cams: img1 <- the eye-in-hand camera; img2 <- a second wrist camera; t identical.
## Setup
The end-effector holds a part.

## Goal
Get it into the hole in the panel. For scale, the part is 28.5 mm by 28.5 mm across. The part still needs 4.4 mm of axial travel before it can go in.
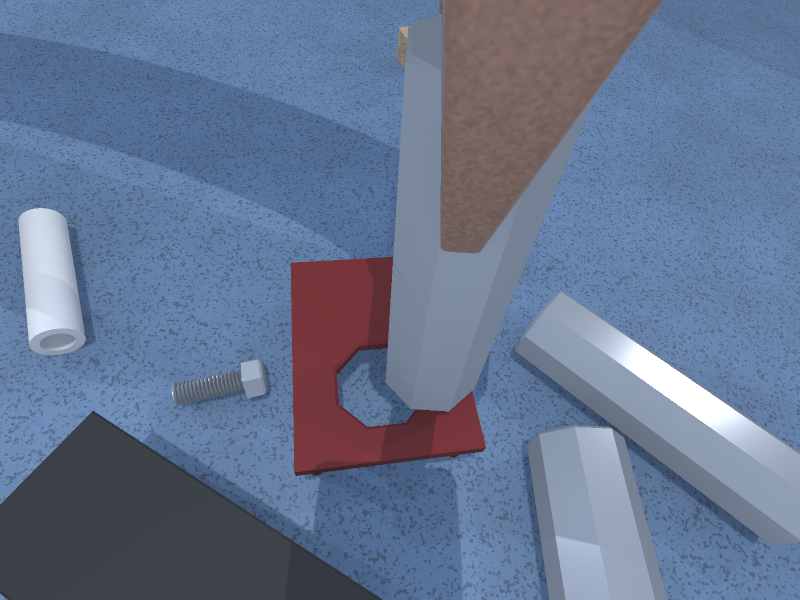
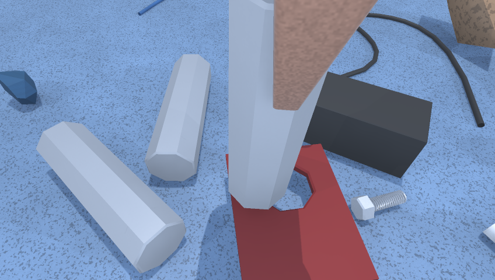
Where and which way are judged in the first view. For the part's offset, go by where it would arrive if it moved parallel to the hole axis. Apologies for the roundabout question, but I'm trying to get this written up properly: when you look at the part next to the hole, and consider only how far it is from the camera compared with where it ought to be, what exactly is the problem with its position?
It's too far from the camera
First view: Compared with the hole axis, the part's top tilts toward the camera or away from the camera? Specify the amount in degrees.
away, 3 degrees
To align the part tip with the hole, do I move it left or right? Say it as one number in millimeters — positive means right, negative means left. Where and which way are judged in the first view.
-14.7
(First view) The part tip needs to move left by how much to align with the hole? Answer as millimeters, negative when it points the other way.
14.7
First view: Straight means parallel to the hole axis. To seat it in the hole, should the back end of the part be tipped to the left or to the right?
right
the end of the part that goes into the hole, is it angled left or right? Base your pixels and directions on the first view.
right
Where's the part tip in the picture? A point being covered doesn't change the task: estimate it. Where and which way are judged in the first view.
(429, 370)
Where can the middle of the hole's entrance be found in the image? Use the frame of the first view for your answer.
(381, 381)
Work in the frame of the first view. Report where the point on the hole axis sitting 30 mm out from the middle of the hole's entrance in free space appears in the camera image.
(387, 337)
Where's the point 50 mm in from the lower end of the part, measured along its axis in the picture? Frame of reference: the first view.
(452, 269)
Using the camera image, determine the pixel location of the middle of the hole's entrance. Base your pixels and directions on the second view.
(285, 184)
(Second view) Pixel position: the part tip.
(256, 183)
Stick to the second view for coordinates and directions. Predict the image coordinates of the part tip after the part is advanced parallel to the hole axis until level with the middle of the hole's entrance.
(256, 188)
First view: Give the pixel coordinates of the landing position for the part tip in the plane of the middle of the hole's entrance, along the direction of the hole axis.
(427, 376)
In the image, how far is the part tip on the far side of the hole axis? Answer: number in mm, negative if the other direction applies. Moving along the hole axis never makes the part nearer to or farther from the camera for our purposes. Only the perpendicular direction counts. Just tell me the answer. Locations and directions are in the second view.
-5.3
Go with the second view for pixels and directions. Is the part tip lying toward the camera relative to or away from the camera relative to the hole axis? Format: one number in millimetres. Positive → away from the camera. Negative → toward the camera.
-5.3
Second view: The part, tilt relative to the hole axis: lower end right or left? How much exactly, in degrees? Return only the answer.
left, 3 degrees
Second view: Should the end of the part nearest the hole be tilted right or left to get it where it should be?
right
